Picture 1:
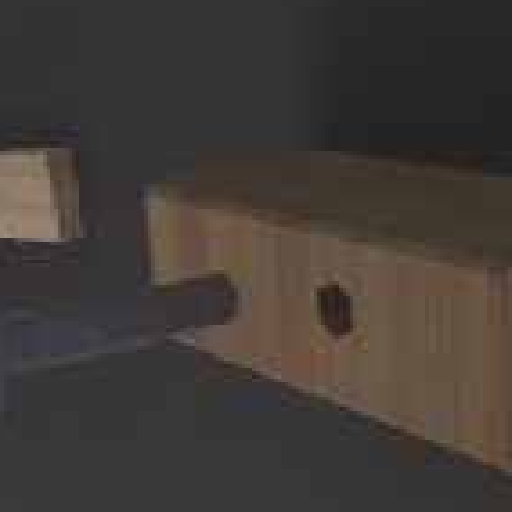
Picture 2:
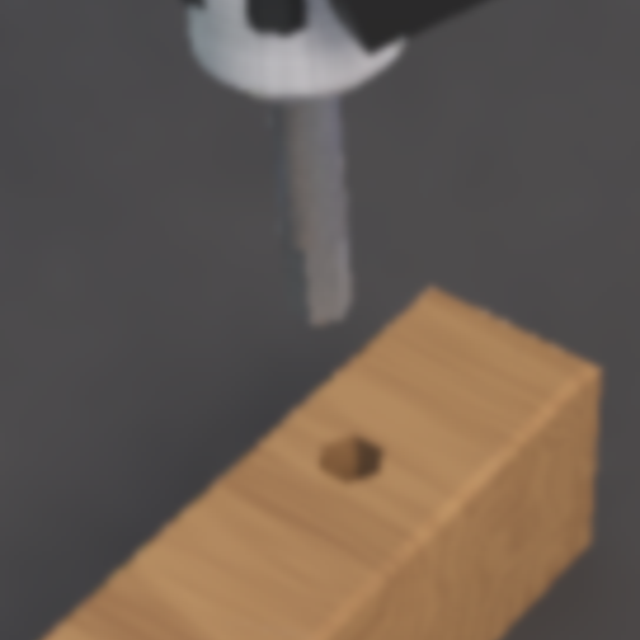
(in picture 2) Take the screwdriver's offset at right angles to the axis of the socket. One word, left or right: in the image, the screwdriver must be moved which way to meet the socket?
right

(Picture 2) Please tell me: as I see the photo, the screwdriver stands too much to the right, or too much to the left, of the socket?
Too much to the left

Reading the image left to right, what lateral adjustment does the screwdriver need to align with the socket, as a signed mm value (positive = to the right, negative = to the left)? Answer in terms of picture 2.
+3 mm

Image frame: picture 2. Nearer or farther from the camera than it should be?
farther

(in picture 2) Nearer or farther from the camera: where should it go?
nearer

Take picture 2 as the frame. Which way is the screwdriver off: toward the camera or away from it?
Away from the camera, 6 mm.

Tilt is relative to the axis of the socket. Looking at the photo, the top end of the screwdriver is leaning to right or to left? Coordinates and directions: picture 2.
left

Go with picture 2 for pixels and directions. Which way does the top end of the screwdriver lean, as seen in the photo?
Left

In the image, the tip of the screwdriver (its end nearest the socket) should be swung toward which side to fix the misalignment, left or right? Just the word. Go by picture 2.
left
